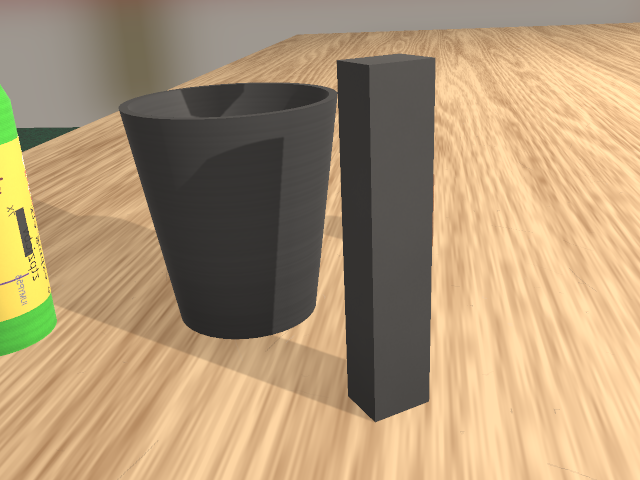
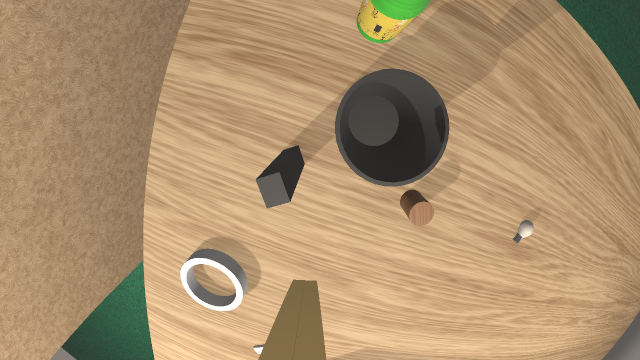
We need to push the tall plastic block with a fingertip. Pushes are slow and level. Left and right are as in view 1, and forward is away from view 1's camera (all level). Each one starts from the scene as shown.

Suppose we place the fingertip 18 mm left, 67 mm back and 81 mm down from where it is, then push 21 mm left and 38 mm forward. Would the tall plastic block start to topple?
Yes

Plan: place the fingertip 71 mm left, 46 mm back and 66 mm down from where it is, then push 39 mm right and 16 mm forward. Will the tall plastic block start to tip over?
Yes.

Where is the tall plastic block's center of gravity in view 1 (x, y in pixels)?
(386, 245)

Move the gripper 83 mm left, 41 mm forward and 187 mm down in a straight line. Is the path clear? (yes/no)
no

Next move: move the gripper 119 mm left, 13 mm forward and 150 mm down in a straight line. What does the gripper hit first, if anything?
The cup
